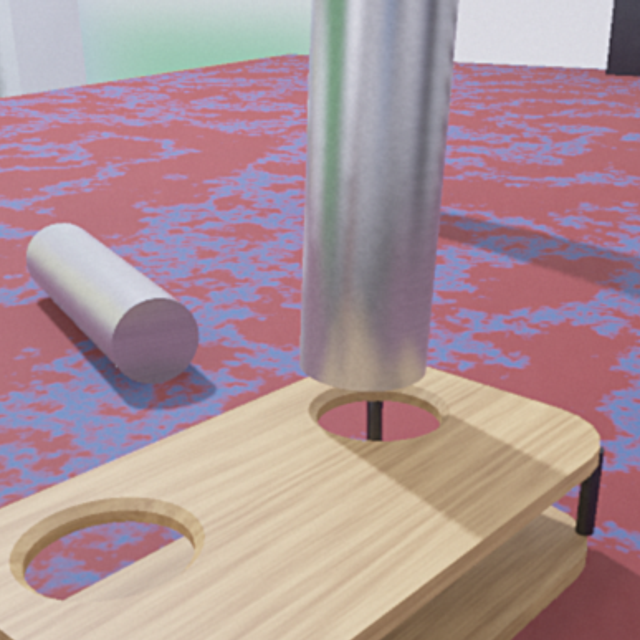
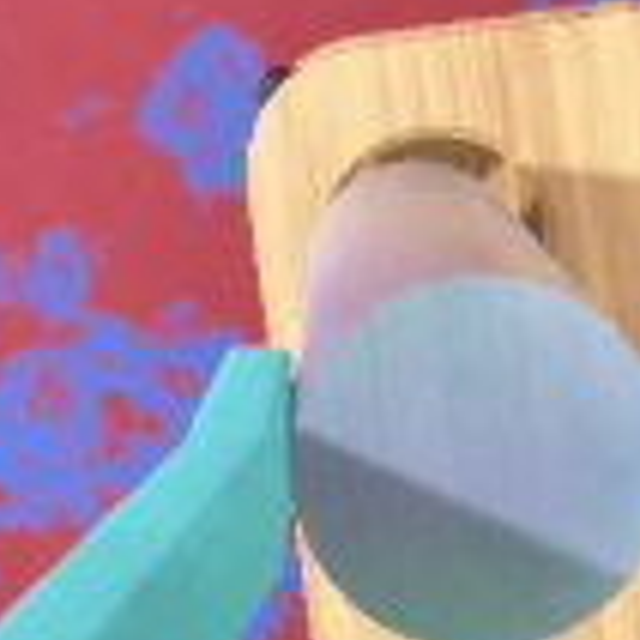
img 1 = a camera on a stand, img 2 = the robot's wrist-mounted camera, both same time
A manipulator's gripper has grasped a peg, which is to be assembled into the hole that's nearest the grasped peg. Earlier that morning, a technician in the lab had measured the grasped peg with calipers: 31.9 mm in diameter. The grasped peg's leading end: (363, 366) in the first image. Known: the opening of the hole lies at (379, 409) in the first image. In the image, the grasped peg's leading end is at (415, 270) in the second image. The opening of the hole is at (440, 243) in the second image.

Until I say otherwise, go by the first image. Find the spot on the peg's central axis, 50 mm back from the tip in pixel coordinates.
(375, 164)
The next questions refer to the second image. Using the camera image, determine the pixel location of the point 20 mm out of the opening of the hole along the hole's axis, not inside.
(445, 267)
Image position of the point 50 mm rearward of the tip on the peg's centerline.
(434, 326)
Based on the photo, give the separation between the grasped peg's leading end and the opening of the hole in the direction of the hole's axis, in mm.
11.2 mm
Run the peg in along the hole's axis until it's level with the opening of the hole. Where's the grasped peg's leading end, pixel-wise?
(414, 256)
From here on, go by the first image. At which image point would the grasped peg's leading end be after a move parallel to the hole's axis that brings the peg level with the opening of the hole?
(362, 406)
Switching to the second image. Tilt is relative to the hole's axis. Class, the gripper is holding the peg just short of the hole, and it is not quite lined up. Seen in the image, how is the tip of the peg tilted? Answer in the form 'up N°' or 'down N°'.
down 2.7°
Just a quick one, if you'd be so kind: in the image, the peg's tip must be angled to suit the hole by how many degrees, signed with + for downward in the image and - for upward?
-2.7°
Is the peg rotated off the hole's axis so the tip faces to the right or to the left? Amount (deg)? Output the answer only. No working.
left, 1.2°
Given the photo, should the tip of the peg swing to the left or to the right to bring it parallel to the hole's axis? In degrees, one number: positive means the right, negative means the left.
1.2
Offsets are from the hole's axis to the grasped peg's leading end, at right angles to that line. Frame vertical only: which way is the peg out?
Toward the bottom
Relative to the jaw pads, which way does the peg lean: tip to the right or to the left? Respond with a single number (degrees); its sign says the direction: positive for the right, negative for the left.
-2.2
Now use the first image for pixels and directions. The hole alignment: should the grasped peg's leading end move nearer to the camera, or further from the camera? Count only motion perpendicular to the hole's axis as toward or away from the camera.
nearer
